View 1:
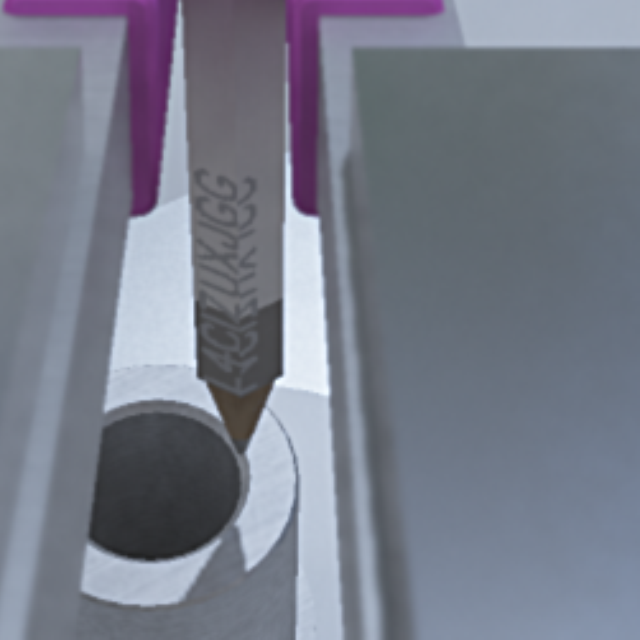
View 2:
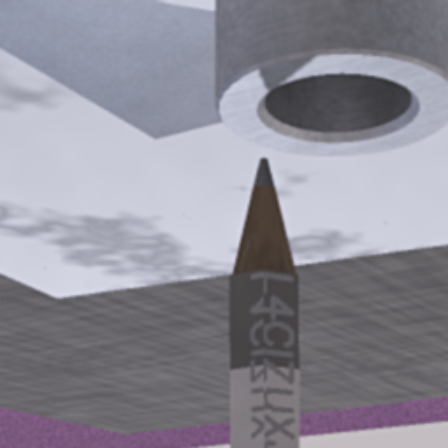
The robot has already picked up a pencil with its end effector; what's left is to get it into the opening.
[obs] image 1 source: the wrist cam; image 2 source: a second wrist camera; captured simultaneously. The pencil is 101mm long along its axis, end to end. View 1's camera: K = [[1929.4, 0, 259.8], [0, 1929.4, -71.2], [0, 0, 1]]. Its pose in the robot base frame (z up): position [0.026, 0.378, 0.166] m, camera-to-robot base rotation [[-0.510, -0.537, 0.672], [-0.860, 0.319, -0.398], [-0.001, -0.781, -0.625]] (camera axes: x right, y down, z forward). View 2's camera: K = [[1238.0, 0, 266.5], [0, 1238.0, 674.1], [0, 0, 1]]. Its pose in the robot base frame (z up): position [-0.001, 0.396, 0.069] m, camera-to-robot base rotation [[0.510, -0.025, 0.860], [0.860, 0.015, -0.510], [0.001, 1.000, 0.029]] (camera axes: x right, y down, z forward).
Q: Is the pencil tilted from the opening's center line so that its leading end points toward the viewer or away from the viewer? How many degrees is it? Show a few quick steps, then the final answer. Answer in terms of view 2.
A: Leading end at [263, 159]
20 mm back along its center line: [264, 335]
If it were straight, that would be at [263, 335]
The difference has a component of 0.2 px away from the viewer
At about 2.14 px/mm, that's 0.2 / 2.14 = 0.1 mm
Its rear end leans asin(0.1 / 20) = 0° that way
Answer: 0°
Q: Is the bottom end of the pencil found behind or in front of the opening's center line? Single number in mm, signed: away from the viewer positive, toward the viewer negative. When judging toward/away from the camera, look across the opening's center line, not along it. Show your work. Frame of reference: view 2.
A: View 2: leading end at [263, 159], opening at [338, 110]
View 1: leading end at [241, 451], opening at [153, 478]
Let g be the gap along the axis, d the offset away from view 2's camera, and s the offset to the right in view 2
s ≈ -8.5 mm
In view 2 it looks 4.9 mm out along the axis: 0.92 g + 0.39 d + 0.01 s = 4.9
In view 1 it looks 1.9 mm out along the axis: 0.58 g + 0.81 d + 0.05 s = 1.9
Solving: g = 6.0 mm, d = -1.4 mm
Answer: -1.4
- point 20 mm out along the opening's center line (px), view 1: [146, 345]
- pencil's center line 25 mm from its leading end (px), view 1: [238, 273]
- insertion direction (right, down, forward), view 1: [0.00, 0.78, 0.62]
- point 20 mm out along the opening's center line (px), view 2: [337, 285]
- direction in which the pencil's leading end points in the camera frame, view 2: [-0.01, -1.00, -0.03]
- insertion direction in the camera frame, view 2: [0.00, -1.00, -0.03]
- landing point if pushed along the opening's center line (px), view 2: [263, 105]
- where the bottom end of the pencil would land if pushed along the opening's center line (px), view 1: [242, 489]
